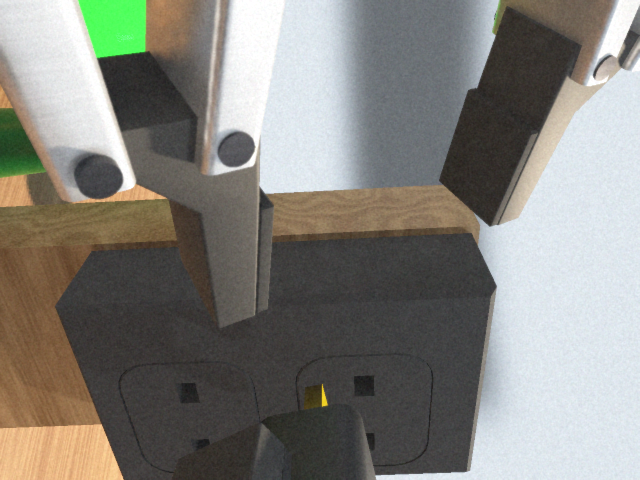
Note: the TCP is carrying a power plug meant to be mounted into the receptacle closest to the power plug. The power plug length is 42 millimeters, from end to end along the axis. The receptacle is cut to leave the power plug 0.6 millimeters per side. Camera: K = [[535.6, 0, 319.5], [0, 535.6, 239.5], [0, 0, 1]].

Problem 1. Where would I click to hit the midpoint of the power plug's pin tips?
(326, 433)
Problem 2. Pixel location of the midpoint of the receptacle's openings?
(364, 415)
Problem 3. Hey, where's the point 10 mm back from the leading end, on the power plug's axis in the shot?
(326, 464)
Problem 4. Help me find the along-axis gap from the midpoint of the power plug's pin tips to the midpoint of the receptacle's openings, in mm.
13.9 mm
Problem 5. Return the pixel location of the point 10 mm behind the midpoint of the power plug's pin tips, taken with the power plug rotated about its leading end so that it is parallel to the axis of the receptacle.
(327, 471)
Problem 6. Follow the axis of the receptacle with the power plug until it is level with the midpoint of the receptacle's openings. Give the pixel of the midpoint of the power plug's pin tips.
(326, 389)
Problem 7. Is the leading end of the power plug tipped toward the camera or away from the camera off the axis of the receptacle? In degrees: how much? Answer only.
away, 12°
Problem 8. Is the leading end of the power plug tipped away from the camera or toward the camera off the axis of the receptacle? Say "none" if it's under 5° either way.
away
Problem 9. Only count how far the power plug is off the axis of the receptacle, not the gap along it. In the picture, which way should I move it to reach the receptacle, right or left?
right
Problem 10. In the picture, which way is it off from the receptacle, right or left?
left
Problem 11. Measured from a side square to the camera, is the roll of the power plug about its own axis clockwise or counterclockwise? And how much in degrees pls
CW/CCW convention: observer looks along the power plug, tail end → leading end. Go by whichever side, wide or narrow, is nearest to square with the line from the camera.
counterclockwise, 12°
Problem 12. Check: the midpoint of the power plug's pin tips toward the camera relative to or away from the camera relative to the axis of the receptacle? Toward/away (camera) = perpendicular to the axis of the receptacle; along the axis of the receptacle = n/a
toward
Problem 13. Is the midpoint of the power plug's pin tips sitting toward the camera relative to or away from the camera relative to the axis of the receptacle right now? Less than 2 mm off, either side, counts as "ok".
toward
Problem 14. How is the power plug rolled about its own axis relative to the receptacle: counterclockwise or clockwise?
counterclockwise
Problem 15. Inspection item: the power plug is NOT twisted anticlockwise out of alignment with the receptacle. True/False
False
